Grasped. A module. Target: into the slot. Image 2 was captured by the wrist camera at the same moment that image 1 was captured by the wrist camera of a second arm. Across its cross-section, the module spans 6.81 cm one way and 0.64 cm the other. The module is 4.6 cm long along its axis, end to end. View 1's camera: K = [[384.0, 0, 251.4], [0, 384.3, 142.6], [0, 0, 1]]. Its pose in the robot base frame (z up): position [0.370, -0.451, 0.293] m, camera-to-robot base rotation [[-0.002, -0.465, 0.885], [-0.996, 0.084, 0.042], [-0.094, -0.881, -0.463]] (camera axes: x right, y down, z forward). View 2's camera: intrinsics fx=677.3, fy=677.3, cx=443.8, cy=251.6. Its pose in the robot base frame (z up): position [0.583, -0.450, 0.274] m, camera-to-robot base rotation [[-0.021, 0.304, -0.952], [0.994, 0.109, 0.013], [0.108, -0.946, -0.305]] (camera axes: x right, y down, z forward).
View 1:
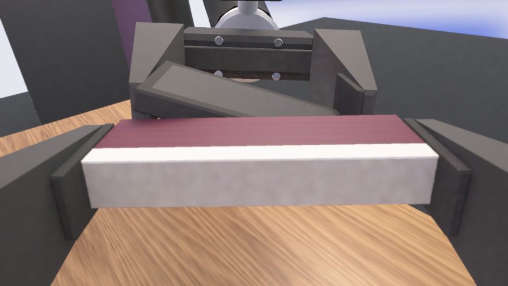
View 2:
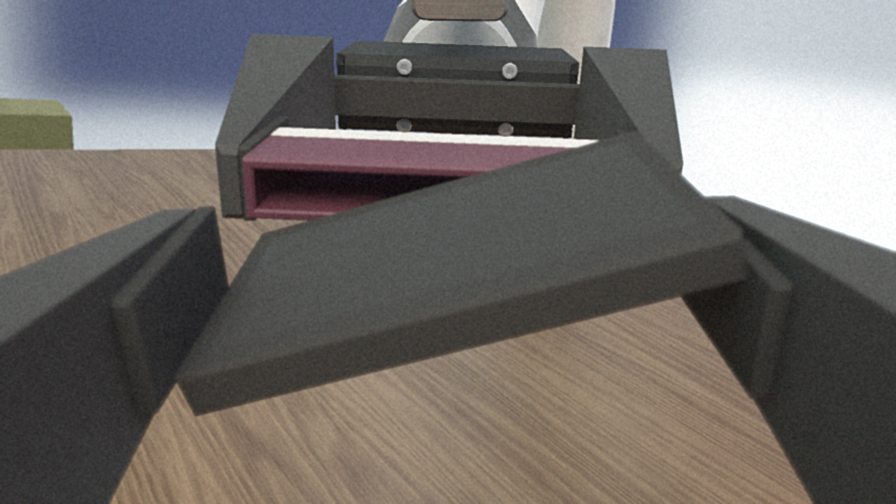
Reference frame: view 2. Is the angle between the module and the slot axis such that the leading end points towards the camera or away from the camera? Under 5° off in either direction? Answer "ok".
ok
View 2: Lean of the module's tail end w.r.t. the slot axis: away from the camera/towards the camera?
away
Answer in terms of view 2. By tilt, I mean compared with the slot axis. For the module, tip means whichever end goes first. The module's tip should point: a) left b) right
b
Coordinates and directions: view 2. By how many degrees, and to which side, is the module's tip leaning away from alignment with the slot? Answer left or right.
2 degrees, left
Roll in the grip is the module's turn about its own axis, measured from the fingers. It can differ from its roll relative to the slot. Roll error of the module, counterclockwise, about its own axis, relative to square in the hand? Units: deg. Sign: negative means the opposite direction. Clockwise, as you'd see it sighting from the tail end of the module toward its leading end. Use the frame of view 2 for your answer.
+15
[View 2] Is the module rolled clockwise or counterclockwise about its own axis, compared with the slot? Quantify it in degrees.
18° counterclockwise
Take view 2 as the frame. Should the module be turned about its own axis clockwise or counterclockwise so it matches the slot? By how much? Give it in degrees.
18° clockwise
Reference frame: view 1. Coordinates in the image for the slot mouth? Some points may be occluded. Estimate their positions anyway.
(258, 136)
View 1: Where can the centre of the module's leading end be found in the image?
(256, 134)
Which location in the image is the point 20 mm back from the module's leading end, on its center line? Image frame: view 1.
(254, 112)
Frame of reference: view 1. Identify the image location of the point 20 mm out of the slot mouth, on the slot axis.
(257, 112)
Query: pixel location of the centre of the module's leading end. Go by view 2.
(447, 198)
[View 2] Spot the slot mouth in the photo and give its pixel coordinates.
(445, 197)
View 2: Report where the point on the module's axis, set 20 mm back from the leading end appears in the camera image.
(449, 243)
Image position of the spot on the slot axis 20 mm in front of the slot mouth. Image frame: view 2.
(441, 238)
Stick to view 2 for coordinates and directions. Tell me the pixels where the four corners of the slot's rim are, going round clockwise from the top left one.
(252, 169), (642, 185), (636, 226), (255, 209)
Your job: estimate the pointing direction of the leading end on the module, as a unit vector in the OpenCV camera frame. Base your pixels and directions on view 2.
[0.00, -0.41, 0.91]
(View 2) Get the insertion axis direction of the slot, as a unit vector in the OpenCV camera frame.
[0.03, -0.38, 0.92]
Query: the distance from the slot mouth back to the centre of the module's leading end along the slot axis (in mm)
1.1
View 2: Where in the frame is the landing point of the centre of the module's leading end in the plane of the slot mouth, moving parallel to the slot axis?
(448, 196)
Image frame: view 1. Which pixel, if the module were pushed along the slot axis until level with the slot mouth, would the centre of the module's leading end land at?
(256, 135)
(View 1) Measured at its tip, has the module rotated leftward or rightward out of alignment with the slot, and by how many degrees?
Rightward, 2°
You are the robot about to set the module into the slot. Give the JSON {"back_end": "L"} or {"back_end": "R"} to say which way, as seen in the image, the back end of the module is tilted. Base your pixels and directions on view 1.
{"back_end": "L"}
